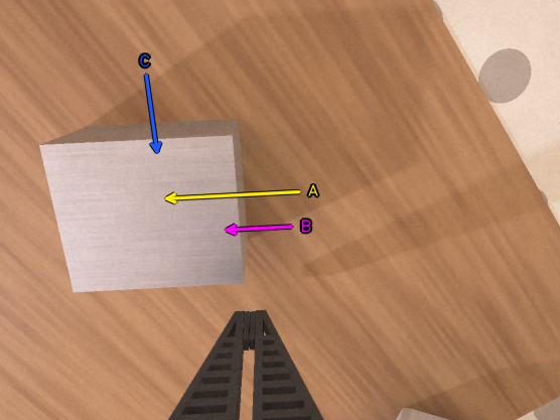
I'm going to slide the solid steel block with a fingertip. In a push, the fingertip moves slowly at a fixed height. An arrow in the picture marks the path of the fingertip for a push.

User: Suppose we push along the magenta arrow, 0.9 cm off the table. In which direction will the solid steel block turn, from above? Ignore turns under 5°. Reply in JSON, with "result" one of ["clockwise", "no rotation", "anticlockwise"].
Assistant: {"result": "clockwise"}
